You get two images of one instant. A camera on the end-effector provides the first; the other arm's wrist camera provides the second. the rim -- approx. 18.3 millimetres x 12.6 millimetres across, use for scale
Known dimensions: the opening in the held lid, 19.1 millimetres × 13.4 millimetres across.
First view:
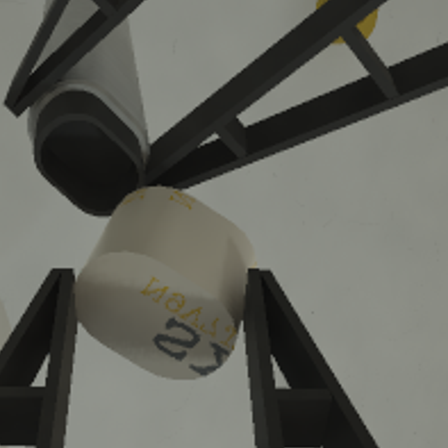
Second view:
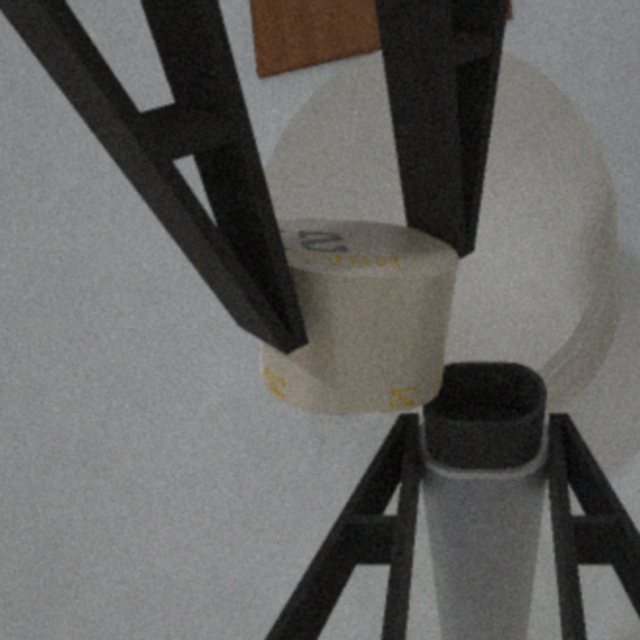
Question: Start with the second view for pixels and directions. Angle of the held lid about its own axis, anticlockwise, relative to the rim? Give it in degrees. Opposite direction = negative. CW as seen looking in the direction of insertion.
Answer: 17.6
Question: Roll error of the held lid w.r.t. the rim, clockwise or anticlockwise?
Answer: Anticlockwise
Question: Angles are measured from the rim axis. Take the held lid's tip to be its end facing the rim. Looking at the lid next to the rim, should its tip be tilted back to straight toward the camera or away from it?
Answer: Its tip should be tilted back away from the camera.
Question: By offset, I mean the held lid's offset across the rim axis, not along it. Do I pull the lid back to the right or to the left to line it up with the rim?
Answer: right
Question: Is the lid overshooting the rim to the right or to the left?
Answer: left
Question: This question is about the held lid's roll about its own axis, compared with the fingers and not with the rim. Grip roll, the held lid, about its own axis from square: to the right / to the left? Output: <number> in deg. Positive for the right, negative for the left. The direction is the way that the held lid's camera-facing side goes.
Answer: -29.8
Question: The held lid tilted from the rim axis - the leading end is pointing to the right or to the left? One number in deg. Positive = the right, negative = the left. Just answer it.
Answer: -11.8
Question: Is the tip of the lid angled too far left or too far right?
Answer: Too far left
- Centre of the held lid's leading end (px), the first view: (181, 248)
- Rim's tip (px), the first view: (90, 167)
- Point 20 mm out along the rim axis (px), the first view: (91, 230)
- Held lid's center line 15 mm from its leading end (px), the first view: (158, 305)
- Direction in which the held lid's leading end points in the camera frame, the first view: [0.25, -0.61, 0.75]
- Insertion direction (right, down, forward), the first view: [-0.07, -0.58, 0.81]
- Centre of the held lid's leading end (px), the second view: (352, 377)
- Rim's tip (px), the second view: (484, 392)
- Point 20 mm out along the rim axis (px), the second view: (484, 279)
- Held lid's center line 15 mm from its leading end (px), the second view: (359, 272)
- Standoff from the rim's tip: 5.4 mm
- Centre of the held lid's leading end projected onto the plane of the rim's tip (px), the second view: (358, 404)
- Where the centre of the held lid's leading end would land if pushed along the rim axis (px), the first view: (178, 231)
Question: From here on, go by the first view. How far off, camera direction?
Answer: 13.0 mm too far from the camera.
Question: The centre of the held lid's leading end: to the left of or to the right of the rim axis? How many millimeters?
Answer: Right, 12.7 mm
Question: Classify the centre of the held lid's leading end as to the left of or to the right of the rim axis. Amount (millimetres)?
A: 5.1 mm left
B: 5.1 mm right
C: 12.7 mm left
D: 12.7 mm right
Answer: D
